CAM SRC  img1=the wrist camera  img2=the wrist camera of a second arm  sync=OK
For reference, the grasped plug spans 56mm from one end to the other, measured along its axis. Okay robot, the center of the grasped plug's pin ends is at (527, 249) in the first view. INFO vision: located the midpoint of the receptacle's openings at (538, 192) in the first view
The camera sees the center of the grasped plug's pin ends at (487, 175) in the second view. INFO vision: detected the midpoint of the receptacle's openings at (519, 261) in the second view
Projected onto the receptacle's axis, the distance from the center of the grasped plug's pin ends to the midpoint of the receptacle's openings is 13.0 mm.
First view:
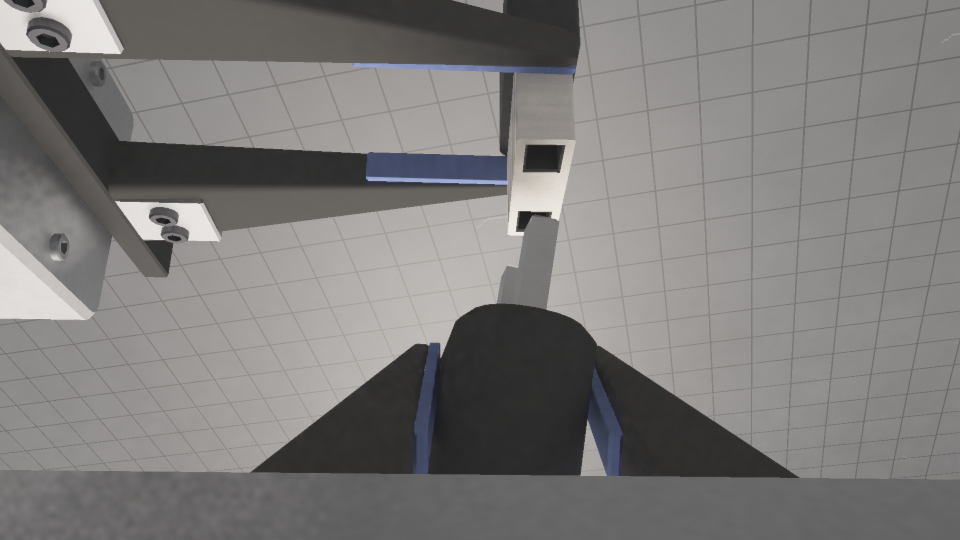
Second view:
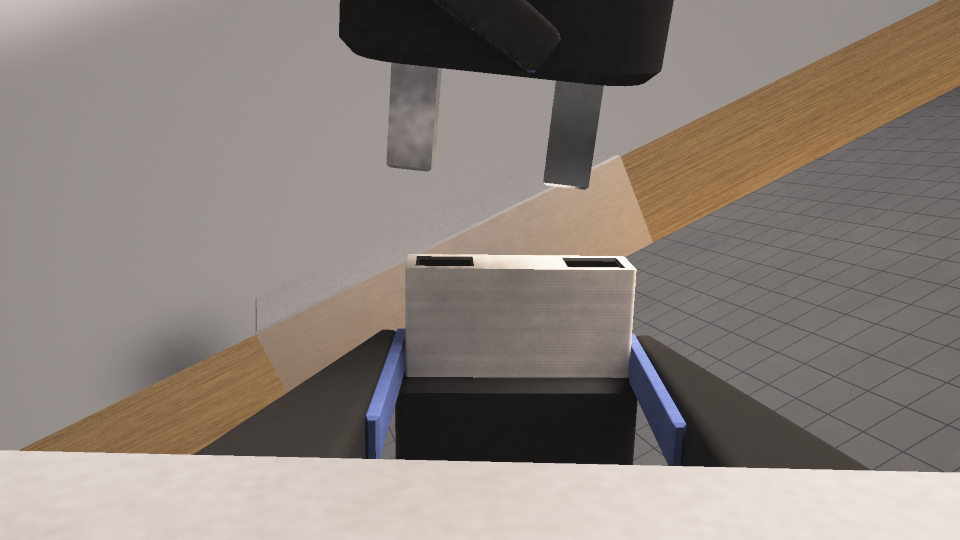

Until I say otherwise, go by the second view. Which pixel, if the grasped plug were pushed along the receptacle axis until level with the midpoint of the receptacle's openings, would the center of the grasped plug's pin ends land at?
(485, 265)
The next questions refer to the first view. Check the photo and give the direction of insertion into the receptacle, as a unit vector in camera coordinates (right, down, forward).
[0.01, -0.92, 0.40]
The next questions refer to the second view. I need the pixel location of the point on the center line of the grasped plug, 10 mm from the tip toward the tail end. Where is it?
(494, 105)
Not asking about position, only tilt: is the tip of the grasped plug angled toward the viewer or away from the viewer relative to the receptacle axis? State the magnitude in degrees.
9° away
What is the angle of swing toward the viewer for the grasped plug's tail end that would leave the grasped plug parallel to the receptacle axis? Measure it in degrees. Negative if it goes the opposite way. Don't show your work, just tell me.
-9
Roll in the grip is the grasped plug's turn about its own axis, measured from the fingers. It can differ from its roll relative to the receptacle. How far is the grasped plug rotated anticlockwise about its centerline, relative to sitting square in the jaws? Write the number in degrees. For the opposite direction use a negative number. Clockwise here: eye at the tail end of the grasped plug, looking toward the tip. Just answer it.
-7
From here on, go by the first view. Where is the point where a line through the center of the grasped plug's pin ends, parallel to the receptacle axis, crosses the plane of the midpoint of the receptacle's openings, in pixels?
(526, 177)
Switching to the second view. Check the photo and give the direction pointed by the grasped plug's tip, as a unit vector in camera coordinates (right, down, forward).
[-0.09, 0.92, 0.39]
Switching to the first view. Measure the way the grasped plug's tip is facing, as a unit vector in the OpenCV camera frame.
[0.17, -0.93, 0.34]
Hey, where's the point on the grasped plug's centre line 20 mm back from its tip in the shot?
(508, 371)
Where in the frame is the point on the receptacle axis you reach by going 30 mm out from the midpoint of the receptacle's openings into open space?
(542, 362)
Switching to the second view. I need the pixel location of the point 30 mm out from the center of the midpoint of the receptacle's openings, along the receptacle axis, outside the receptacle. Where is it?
(526, 52)
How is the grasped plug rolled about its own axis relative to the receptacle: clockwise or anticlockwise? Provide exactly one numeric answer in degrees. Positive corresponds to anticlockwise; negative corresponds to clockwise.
-7
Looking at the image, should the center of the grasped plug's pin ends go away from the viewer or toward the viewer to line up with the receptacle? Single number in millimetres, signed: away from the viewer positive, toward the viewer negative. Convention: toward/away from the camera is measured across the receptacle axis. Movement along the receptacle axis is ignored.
3
